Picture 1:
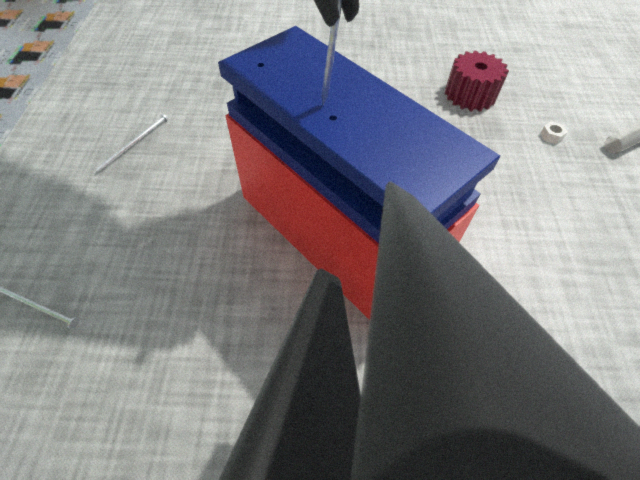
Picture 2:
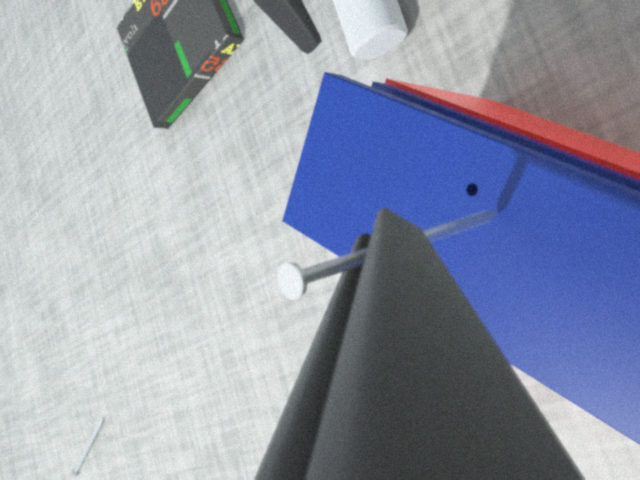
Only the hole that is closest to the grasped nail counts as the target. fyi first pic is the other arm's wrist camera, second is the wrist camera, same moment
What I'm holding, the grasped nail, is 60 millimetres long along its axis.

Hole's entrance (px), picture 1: (333, 118)
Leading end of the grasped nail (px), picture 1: (323, 104)
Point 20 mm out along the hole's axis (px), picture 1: (335, 69)
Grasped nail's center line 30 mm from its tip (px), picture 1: (335, 22)
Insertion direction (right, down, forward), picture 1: [-0.01, 0.55, 0.83]
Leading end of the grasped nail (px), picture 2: (497, 212)
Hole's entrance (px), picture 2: (472, 189)
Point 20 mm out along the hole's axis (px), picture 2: (420, 189)
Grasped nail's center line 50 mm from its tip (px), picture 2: (336, 266)
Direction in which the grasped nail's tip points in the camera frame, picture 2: [0.71, -0.20, 0.68]
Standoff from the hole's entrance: 0 mm
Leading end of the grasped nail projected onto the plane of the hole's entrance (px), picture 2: (498, 212)
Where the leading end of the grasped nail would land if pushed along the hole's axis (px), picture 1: (323, 105)
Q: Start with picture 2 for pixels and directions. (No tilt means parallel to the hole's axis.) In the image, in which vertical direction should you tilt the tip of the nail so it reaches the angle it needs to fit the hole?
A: Down
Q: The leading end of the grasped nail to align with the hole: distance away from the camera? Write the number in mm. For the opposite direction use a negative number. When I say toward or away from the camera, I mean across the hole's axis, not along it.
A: 6
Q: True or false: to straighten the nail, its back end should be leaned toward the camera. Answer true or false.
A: true
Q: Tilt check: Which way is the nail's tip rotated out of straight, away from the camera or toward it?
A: The tip is rotated 3.1° toward the camera.
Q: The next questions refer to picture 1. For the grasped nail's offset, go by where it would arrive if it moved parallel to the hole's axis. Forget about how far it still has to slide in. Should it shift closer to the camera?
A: Yes
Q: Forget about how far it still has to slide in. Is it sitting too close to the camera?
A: No
